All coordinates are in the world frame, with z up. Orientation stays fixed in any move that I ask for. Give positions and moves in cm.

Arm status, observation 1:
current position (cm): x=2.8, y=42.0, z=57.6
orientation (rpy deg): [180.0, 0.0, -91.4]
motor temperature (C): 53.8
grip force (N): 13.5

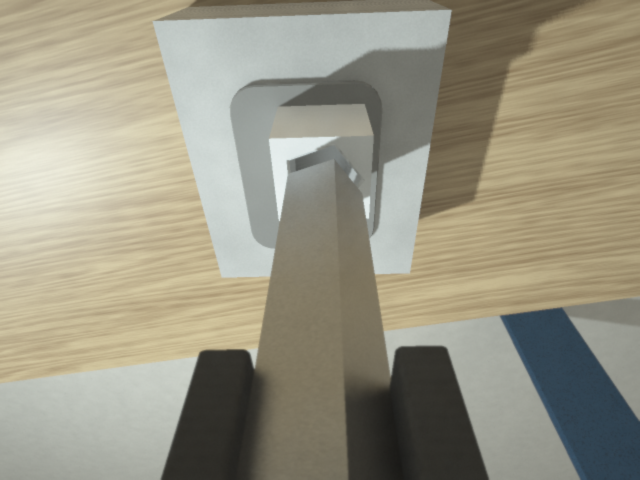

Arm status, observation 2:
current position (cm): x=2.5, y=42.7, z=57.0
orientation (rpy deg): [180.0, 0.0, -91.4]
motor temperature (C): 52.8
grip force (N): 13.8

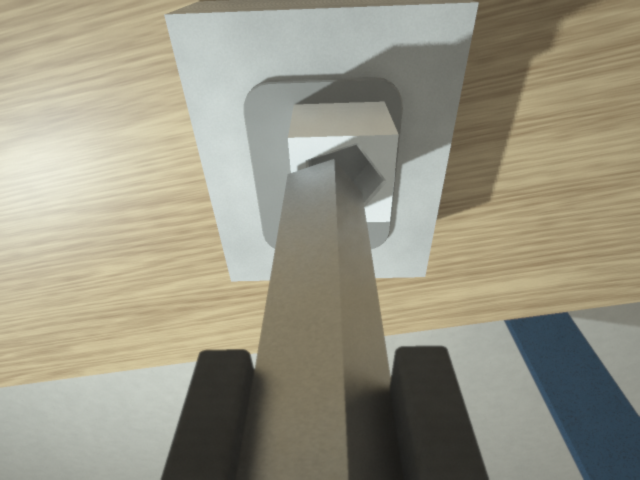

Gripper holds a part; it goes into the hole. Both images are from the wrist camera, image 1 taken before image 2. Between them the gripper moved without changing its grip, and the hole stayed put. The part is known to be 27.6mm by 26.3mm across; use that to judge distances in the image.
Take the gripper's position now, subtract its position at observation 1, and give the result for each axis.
x=-0.3, y=0.7, z=-0.6

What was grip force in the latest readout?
13.8 N
